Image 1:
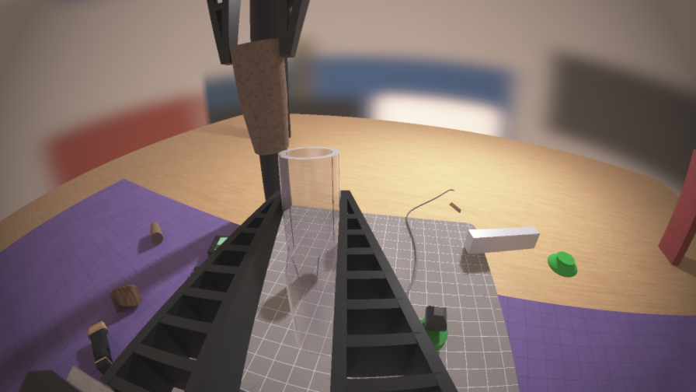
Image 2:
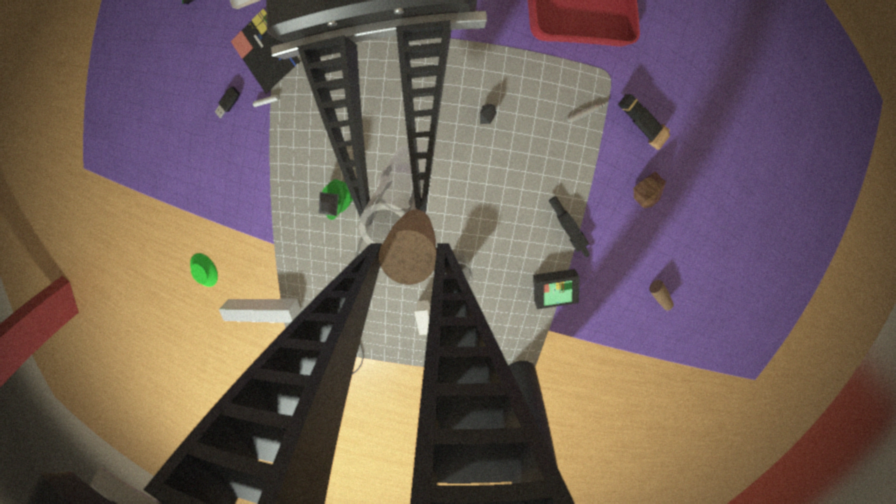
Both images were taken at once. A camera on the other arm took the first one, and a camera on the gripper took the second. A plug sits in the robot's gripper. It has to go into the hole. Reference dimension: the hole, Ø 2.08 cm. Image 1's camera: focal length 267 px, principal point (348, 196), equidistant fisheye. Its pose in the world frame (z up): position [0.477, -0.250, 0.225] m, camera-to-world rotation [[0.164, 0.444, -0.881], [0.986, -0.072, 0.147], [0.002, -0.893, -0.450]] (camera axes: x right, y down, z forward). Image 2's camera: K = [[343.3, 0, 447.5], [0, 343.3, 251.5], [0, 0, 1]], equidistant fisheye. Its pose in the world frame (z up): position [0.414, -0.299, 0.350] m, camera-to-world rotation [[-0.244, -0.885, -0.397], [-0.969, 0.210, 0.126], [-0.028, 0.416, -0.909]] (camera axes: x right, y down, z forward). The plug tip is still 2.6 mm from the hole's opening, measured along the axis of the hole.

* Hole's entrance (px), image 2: (384, 228)
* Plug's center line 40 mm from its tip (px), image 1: (257, 56)
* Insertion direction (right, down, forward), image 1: [0.00, 0.93, 0.36]
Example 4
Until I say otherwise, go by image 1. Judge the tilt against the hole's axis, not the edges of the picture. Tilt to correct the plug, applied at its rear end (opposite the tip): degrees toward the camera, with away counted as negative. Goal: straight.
-9°
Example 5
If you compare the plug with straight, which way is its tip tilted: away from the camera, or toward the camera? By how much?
Away from the camera, 9 degrees
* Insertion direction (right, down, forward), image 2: [0.02, -0.51, 0.86]
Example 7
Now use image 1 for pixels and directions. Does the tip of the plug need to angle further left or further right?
Further left
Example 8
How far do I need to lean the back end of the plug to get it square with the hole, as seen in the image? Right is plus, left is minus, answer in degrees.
6°
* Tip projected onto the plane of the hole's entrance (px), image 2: (416, 222)
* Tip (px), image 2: (415, 224)
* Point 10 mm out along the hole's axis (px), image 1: (308, 129)
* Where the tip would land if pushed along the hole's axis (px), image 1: (272, 154)
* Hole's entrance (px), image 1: (308, 152)
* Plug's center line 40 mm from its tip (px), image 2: (409, 252)
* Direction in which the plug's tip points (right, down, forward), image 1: [0.06, 0.85, 0.52]
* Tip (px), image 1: (271, 148)
